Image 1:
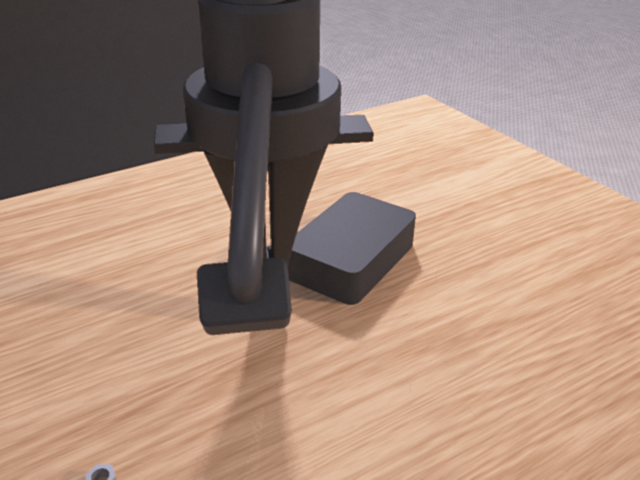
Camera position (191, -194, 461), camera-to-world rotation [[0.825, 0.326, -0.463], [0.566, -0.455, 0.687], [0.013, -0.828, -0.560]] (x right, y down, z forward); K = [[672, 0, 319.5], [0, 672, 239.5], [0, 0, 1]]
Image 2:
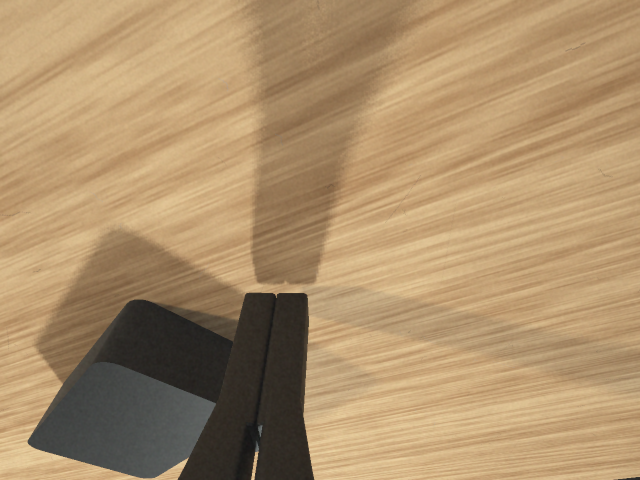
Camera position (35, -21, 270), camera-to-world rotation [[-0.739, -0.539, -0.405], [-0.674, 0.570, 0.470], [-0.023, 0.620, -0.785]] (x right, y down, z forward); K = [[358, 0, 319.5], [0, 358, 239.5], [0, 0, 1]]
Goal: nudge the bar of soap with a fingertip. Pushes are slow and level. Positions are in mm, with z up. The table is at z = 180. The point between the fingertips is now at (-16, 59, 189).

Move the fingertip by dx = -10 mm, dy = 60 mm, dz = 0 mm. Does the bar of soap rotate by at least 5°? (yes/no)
yes

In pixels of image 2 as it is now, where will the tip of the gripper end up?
(209, 385)

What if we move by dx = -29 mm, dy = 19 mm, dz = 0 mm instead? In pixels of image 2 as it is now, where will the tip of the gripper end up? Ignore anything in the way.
(306, 364)

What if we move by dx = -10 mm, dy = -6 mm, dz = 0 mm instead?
(311, 312)
